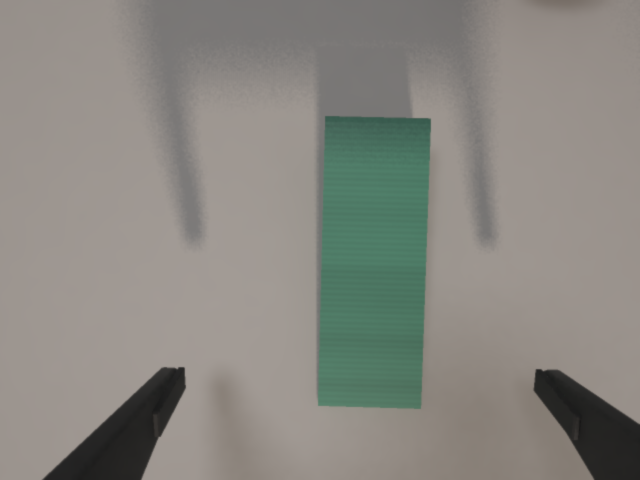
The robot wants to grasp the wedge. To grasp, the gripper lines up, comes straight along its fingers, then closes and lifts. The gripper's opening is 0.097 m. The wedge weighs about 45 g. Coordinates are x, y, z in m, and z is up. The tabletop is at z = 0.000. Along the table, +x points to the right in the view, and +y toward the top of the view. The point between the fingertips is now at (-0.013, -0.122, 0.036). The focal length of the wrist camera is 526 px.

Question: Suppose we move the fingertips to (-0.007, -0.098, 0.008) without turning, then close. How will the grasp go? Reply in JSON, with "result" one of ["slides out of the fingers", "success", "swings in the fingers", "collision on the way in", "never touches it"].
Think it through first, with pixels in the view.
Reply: Open fingertips: (228, 299) and (515, 300)
Their height above the table: 0.008 m
Way in: clear.
The fingers overlap it by 0.005 m from their tips.
Width at the pads: 0.034 m
Once gripped, the pads press on it head-on.
Weight: about 45 g
Center of mass: (372, 231)
The pads can hold that.
Answer: {"result": "success"}
